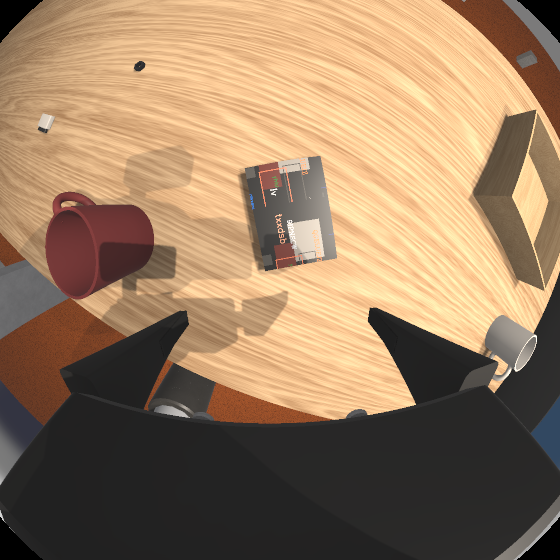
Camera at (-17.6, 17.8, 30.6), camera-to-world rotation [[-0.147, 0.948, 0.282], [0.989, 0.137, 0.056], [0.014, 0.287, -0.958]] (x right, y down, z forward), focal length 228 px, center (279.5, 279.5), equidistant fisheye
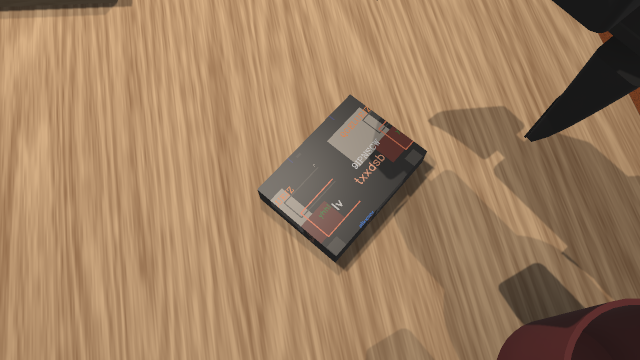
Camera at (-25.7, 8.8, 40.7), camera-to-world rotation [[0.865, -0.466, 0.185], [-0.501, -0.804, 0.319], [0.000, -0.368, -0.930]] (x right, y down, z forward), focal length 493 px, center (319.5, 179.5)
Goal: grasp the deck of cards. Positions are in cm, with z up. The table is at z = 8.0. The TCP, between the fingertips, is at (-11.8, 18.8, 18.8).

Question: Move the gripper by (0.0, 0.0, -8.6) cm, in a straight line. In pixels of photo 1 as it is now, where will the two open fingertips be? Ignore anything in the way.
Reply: (220, 277) and (335, 275)

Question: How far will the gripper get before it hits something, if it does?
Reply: All the way

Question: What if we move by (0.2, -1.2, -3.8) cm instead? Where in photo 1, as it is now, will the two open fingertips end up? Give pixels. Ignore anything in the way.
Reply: (191, 295) and (335, 293)

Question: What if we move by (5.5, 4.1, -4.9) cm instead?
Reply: (252, 355) and (371, 349)

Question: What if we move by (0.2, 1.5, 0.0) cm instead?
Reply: (211, 324) and (387, 319)

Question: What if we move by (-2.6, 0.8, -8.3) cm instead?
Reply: (230, 252) and (349, 250)
